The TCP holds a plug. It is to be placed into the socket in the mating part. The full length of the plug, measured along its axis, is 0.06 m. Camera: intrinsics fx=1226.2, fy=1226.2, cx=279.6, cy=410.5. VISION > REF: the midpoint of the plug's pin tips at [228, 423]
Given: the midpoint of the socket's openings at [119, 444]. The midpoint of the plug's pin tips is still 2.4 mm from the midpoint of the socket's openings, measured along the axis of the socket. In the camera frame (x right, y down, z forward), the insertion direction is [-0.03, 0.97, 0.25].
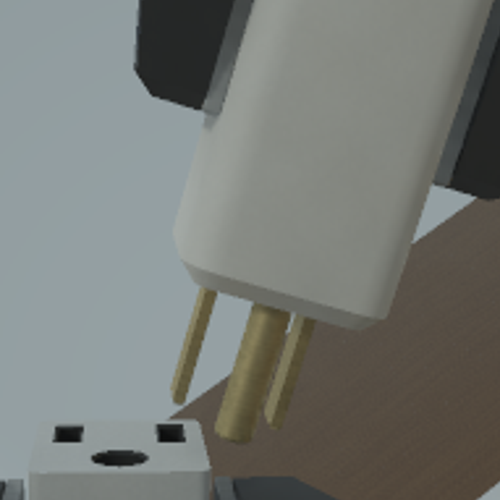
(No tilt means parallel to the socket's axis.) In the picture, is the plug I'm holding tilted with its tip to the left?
Yes
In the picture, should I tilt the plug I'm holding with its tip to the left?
No
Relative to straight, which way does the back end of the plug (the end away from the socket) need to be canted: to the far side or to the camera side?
Far side
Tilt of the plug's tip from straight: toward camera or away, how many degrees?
Away, 1.7°
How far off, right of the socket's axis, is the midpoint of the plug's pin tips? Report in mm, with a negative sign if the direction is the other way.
13
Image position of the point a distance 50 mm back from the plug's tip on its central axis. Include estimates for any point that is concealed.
[353, 17]
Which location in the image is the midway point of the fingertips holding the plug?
[315, 145]
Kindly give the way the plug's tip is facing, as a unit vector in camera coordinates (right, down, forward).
[-0.30, 0.92, 0.24]
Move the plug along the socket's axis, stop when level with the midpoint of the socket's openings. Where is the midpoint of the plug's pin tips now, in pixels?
[227, 441]
